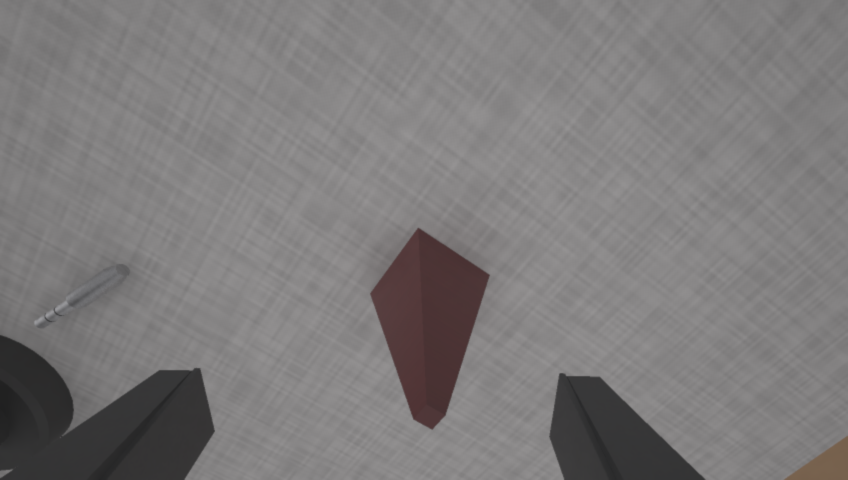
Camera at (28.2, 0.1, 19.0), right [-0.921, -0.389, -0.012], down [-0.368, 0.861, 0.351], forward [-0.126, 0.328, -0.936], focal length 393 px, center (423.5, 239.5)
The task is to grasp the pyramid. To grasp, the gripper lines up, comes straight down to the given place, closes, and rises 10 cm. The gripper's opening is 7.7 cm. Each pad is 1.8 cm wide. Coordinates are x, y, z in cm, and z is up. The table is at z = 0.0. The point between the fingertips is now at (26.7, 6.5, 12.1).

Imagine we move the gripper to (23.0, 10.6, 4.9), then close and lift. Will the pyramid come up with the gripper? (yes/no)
no
